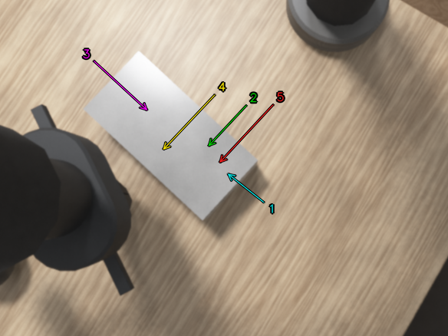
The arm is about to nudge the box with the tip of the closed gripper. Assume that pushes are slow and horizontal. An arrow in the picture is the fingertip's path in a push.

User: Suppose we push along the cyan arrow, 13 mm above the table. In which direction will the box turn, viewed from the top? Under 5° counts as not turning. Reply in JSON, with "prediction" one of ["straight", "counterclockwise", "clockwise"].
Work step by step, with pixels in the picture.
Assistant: The push goes from (263, 202) to (228, 174).
In the picture, it goes mostly left.
The center of mass is at (175, 138).
The push's line passes through the center of mass.
Pushing left, through the center of mass, slides it with almost no turn.
Answer: {"prediction": "straight"}
